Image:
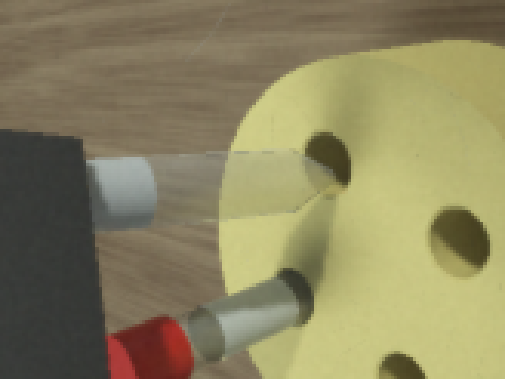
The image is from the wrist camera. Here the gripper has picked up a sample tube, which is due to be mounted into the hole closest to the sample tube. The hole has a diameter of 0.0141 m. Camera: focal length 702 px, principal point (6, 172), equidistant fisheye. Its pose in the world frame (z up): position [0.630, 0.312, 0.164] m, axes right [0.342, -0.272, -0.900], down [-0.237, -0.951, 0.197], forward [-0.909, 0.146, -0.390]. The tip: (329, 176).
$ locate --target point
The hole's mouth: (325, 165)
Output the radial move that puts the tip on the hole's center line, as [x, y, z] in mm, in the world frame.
[-2.6, 2.8, 0.0]

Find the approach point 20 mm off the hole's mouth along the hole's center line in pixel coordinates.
(262, 184)

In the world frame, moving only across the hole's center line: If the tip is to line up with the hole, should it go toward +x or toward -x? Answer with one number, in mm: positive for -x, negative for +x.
+2.6

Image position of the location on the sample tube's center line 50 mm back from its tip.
(121, 194)

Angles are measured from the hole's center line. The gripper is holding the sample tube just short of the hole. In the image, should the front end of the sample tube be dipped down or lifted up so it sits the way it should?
up

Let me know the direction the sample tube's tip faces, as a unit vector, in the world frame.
[0.10, -0.17, -0.98]

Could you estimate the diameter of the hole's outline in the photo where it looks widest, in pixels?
64 px

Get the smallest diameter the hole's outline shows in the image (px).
47 px

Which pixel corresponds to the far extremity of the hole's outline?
(303, 172)

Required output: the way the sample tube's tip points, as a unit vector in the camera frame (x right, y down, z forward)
[0.96, -0.06, 0.27]

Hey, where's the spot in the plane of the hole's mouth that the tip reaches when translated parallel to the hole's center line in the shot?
(337, 174)

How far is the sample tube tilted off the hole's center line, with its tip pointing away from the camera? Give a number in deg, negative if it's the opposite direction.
-6.0

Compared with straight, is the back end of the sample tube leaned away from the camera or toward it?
Away from the camera

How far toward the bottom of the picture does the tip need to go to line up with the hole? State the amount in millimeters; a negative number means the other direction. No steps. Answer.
-2.7

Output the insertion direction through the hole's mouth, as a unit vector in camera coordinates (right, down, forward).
[0.90, -0.20, 0.39]

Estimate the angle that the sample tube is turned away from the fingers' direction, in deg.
76.1°

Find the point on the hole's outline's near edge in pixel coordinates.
(348, 157)
